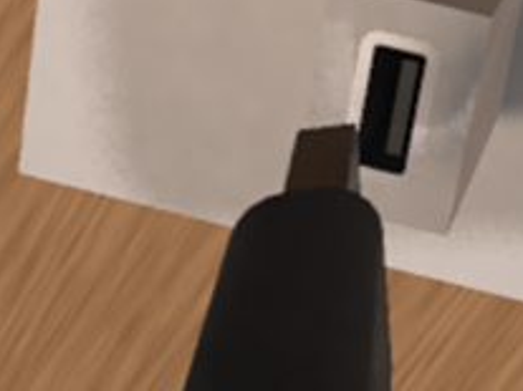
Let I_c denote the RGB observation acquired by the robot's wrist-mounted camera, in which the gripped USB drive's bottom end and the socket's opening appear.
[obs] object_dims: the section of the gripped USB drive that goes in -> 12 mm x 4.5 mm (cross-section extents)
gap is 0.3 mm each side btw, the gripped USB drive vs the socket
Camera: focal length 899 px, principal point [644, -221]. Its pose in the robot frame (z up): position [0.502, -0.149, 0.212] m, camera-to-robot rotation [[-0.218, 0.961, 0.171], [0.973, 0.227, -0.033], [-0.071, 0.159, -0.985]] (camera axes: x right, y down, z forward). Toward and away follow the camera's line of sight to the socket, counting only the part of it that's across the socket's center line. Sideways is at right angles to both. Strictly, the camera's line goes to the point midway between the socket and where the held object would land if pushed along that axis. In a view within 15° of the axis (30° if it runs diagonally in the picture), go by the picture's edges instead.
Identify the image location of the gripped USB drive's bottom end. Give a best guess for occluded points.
[331, 191]
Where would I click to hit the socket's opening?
[389, 110]
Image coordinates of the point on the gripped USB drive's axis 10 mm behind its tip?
[317, 283]
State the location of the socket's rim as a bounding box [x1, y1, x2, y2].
[351, 41, 428, 177]
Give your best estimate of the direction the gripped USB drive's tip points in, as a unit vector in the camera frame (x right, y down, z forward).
[-0.23, -0.20, 0.95]
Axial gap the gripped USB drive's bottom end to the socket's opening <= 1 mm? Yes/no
No
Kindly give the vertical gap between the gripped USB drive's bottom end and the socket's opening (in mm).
11.8
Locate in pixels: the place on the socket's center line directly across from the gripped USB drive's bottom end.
[338, 187]
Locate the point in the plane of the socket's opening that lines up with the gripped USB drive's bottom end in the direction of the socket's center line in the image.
[384, 114]
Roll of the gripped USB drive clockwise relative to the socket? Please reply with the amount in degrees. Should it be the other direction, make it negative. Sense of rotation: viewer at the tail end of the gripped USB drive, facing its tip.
-13
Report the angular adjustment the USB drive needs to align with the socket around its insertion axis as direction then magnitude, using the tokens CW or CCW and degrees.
CW 13
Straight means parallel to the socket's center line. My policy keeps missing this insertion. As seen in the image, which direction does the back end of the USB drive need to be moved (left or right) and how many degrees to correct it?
Left, 16 degrees
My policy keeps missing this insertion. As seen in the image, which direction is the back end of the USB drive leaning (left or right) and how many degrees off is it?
Right, 16 degrees
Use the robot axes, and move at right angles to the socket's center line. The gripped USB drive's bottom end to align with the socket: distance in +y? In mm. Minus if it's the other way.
0.4
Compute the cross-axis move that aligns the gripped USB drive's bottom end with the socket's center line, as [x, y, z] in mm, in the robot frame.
[-0.5, 0.4, 0.0]
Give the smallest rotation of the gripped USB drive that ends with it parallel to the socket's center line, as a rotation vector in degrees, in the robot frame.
[18, 1, 0]
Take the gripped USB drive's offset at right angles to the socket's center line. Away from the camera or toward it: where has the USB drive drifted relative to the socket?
Away from it
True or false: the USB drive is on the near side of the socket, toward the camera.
False
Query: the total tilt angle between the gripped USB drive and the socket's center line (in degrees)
18
